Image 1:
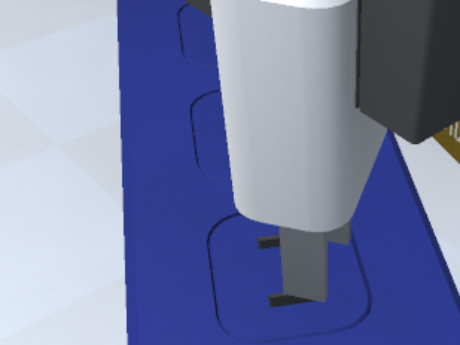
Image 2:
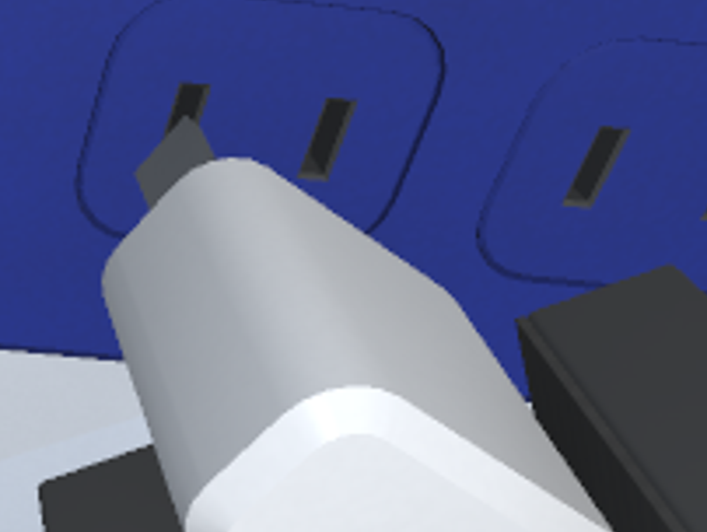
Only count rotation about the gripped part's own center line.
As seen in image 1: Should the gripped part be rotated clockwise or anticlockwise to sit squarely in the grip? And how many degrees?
clockwise, 31°
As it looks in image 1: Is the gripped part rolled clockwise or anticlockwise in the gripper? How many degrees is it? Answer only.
anticlockwise, 31°
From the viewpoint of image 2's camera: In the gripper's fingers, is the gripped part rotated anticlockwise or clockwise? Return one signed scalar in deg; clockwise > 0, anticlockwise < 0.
-31
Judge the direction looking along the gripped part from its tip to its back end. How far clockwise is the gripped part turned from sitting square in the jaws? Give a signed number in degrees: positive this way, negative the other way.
31
